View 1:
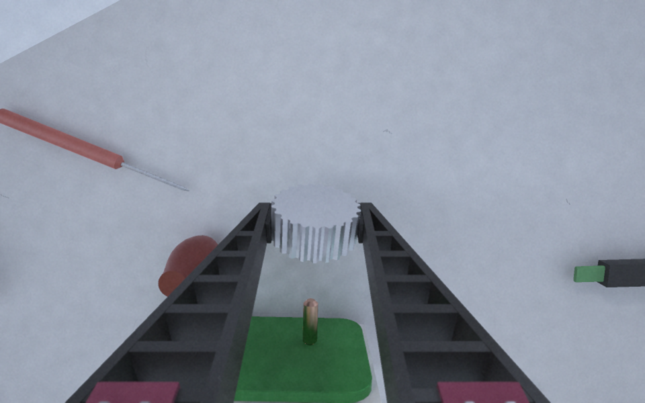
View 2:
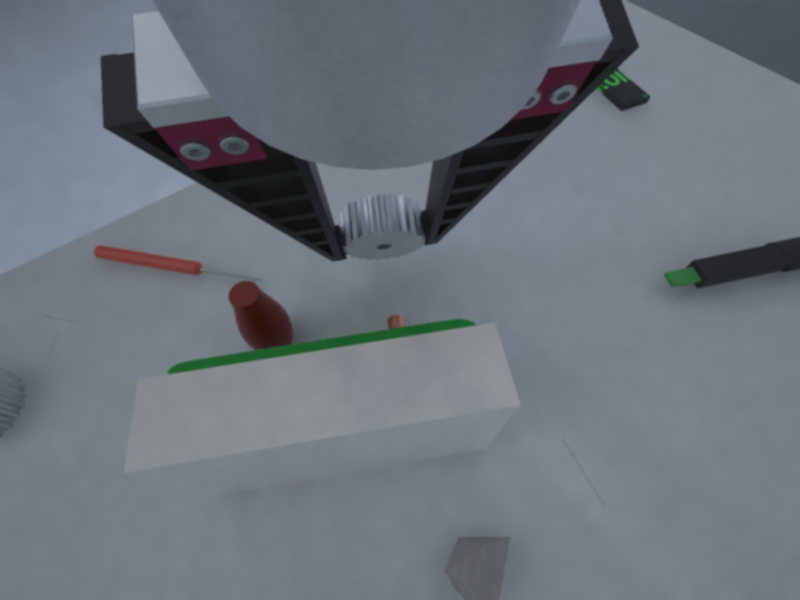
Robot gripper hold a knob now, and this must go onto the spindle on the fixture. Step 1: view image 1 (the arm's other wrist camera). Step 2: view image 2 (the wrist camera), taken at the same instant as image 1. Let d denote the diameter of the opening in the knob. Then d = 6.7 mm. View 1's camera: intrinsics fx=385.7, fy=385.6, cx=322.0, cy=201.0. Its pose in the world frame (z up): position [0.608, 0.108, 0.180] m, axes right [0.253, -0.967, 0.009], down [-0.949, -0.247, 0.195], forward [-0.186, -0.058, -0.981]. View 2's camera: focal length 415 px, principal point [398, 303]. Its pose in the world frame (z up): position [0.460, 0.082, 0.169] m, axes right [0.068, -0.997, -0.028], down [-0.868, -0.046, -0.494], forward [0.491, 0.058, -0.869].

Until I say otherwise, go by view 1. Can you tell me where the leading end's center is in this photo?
[313, 236]
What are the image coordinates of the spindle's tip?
[310, 300]
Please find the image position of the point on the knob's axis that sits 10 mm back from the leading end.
[315, 215]
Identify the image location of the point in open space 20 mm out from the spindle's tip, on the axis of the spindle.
[311, 255]
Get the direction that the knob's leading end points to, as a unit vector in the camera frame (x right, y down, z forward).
[-0.07, 0.87, 0.49]
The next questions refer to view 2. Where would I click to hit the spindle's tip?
[394, 316]
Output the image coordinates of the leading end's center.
[384, 246]
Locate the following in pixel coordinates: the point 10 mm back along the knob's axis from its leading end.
[381, 224]
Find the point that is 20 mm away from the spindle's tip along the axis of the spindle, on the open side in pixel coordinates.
[386, 273]
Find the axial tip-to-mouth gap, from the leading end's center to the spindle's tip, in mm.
30.0
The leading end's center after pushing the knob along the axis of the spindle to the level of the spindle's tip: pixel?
[395, 309]
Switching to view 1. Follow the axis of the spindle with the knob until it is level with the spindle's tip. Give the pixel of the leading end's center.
[312, 305]
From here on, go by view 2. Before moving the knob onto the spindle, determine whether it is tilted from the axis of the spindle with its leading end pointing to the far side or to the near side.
far side
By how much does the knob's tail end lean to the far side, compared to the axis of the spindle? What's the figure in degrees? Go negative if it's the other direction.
-18
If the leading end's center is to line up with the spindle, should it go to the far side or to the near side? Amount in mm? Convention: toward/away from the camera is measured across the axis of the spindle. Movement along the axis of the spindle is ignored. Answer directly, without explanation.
5.3 mm to the far side
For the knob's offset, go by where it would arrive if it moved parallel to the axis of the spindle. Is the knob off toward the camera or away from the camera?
toward the camera
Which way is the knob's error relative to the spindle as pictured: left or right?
Right
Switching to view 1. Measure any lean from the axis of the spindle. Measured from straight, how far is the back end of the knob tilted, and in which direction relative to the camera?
18°, toward the camera
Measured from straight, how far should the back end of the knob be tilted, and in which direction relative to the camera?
18°, away from the camera
